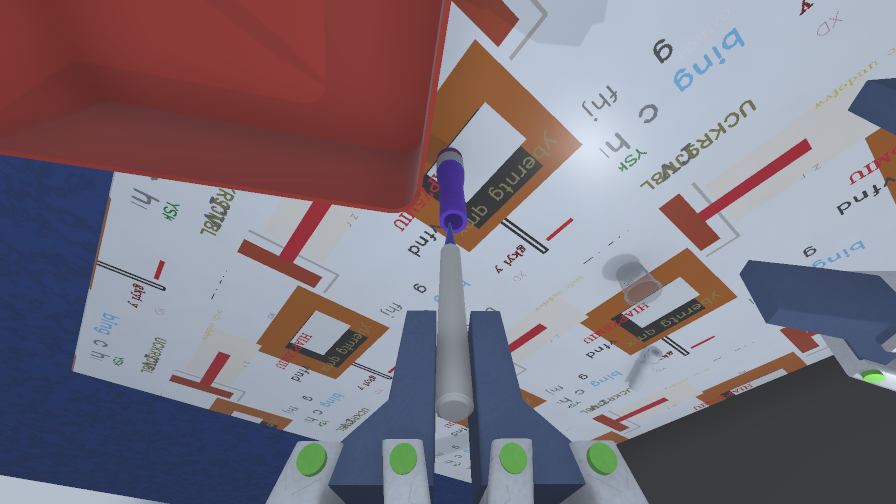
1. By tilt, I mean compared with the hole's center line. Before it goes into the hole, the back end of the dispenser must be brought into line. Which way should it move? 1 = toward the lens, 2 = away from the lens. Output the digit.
2
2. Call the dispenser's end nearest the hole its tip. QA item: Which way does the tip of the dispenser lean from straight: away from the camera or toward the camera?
The tip leans 13° away from the camera.
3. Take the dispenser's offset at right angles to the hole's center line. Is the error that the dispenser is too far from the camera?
No
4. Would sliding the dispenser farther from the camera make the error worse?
No
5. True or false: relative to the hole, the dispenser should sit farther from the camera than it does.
True
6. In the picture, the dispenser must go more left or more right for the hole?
More right
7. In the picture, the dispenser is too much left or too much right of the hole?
Too much left
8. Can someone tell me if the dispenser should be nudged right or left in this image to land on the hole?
It should be nudged right.
